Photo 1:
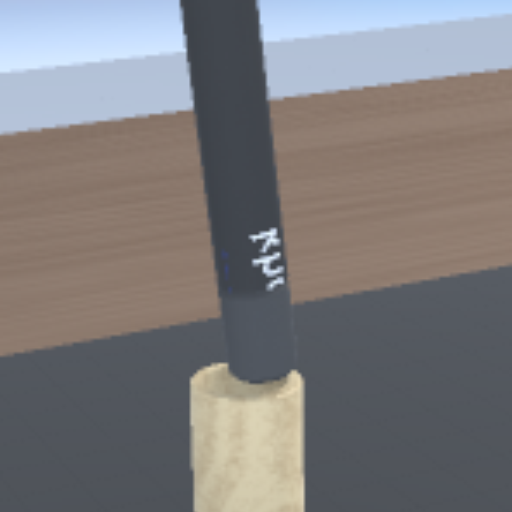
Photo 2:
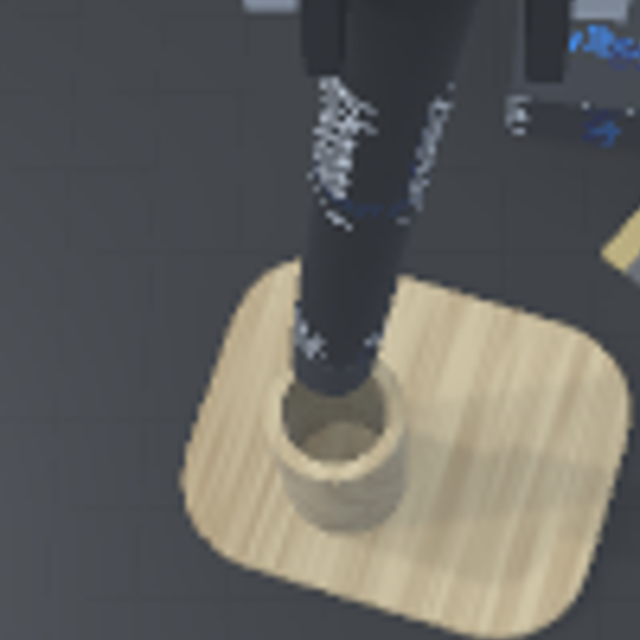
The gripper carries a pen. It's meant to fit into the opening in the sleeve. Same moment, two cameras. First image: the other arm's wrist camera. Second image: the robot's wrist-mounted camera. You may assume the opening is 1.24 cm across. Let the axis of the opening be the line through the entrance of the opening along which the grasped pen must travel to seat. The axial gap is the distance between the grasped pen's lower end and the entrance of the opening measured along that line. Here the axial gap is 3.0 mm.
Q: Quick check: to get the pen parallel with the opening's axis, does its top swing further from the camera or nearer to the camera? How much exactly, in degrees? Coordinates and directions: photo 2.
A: further, 1 degree

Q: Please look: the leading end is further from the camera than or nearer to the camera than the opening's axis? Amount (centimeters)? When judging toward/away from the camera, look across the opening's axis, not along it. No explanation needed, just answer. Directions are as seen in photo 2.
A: further, 0.6 cm

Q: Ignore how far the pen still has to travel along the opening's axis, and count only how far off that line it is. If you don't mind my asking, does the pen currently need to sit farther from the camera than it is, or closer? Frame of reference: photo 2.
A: closer
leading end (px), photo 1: [263, 372]
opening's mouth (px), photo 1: [245, 379]
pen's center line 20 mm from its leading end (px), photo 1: [247, 237]
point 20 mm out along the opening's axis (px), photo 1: [242, 246]
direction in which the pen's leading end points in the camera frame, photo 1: [0.14, 0.90, 0.41]
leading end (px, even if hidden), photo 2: [332, 357]
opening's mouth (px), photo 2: [334, 411]
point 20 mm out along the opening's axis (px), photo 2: [326, 364]
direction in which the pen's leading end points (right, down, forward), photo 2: [-0.11, 0.25, 0.96]
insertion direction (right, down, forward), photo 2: [-0.01, 0.26, 0.97]
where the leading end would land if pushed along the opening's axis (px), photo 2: [333, 364]
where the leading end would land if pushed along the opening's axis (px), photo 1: [264, 391]

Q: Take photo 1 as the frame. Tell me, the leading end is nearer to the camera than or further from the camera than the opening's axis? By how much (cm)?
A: nearer, 0.5 cm

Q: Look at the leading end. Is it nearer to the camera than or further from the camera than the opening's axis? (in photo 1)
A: nearer
